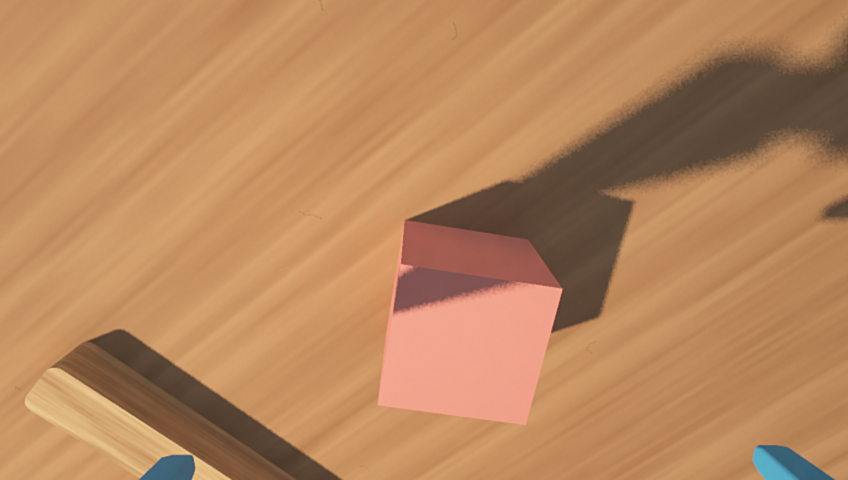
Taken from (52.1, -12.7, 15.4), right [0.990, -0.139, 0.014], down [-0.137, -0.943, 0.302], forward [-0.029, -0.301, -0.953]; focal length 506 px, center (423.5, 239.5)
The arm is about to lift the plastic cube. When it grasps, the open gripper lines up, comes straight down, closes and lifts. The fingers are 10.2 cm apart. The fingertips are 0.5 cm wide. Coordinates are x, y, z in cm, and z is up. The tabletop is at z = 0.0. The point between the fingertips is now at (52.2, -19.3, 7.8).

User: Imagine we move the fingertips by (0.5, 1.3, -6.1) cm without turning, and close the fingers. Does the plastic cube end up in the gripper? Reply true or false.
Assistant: true

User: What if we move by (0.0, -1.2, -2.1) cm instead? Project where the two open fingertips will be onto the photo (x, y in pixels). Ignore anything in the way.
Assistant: (247, 441) and (693, 434)

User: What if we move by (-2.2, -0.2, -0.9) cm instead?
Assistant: (112, 452) and (616, 444)

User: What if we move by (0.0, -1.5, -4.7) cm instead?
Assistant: (280, 386) and (644, 381)
